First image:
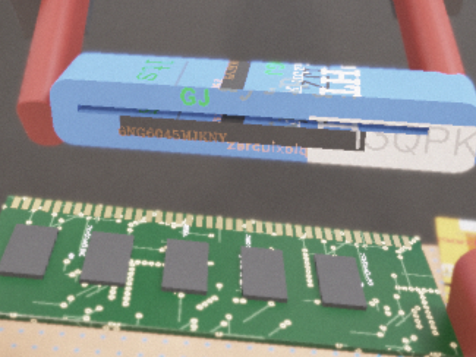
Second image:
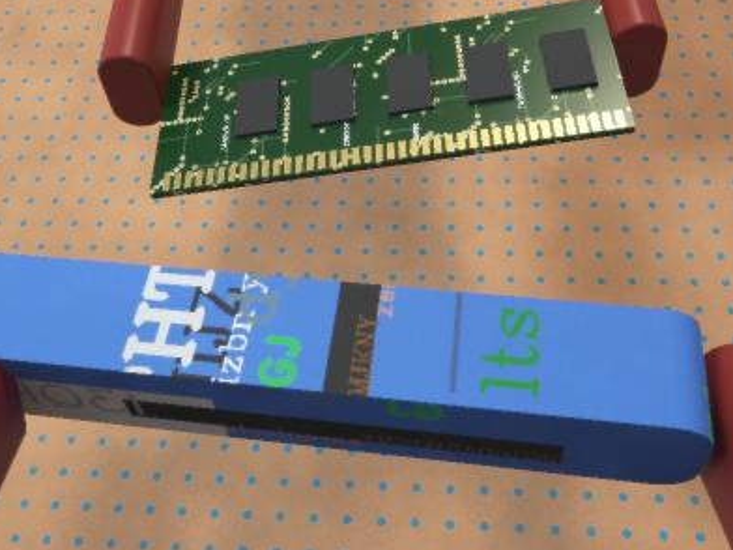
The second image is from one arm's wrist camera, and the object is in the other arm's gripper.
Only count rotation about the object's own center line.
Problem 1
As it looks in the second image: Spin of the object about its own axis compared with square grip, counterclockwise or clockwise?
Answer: Counterclockwise

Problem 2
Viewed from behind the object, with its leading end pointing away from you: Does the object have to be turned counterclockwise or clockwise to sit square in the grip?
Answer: Counterclockwise
